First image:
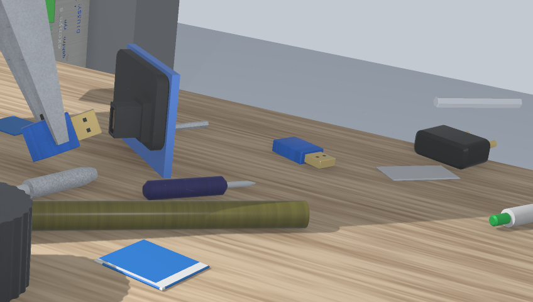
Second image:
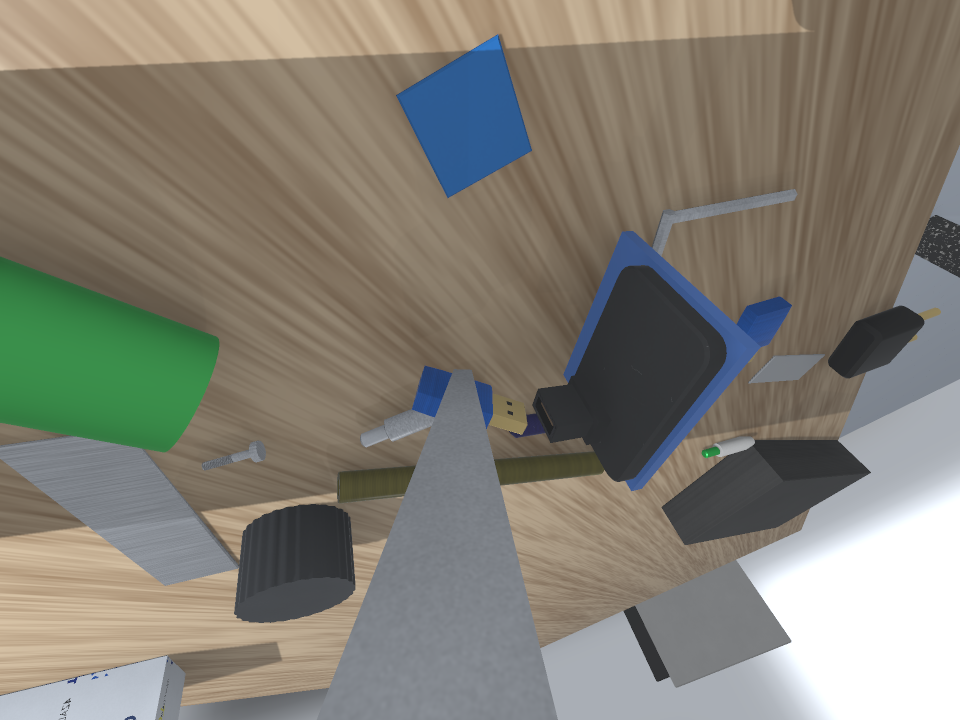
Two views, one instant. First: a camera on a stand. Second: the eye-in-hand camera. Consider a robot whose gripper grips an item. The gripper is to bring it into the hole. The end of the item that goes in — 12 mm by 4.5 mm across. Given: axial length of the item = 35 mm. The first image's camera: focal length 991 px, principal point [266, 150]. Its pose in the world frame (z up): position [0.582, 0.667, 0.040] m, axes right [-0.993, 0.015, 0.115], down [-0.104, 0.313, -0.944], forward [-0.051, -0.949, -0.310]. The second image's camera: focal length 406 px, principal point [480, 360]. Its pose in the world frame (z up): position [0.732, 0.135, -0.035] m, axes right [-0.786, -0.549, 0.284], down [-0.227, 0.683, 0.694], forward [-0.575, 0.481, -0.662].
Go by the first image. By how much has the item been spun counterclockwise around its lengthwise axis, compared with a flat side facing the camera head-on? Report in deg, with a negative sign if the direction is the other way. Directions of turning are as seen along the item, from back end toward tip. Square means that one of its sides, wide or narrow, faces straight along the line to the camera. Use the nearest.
-7
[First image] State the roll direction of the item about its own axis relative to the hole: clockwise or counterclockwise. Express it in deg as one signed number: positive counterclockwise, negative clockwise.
14
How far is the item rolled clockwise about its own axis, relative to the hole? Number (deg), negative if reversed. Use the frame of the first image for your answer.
-14
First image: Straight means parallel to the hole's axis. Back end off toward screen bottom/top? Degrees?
Toward screen bottom, 17°
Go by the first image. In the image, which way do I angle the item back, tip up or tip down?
Tip down
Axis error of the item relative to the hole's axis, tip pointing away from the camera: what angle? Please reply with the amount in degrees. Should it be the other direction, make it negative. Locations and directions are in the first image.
-18
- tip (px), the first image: [97, 120]
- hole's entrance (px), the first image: [112, 120]
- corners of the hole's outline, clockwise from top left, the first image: [111, 105], [115, 109], [113, 134], [109, 130]
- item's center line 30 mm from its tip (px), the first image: [38, 141]
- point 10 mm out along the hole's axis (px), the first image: [92, 120]
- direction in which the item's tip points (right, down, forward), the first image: [0.93, -0.34, 0.15]
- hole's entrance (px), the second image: [544, 415]
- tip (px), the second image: [523, 418]
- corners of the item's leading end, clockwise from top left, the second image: [524, 402], [528, 424], [522, 435], [519, 413]
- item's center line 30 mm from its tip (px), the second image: [435, 391]
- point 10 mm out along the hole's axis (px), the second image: [516, 419]
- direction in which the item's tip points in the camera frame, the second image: [0.94, 0.30, 0.15]
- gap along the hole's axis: 7.4 mm
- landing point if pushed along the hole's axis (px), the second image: [544, 415]
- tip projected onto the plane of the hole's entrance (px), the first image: [112, 120]
